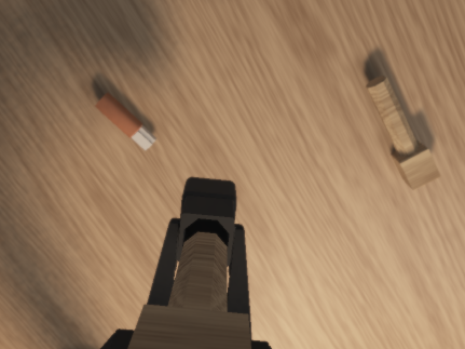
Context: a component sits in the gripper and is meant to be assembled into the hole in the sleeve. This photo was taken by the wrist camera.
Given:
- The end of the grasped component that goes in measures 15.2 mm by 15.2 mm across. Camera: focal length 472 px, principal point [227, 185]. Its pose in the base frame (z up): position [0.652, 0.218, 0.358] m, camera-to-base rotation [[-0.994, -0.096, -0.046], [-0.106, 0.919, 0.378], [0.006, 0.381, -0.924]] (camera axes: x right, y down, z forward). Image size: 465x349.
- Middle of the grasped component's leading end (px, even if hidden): [204, 252]
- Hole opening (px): [205, 240]
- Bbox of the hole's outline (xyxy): [182, 218, 229, 261]
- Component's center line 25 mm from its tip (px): [201, 282]
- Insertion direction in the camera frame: [-0.01, -0.29, 0.96]
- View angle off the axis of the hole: 23 deg
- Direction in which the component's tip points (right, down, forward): [0.00, -0.23, 0.97]
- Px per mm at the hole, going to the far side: 2.4
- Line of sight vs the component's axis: 22 deg
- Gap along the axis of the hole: 12 mm
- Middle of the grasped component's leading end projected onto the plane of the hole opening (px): [206, 239]
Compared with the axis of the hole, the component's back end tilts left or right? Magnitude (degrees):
Left, 1 deg
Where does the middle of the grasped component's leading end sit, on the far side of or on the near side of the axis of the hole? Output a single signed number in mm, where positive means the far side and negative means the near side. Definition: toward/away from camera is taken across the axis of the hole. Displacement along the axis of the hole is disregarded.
0
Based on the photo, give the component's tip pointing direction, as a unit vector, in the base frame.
[-0.02, 0.15, -0.99]
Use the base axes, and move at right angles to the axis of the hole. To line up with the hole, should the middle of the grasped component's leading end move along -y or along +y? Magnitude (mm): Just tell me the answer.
0 mm
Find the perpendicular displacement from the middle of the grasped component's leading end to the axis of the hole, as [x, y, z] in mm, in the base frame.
[0.0, 0.4, 0.0]
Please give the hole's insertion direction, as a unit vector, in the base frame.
[0.00, 0.10, -0.99]
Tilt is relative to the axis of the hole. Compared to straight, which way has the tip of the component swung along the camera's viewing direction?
Away from the camera
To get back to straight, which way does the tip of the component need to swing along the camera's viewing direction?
Toward the camera
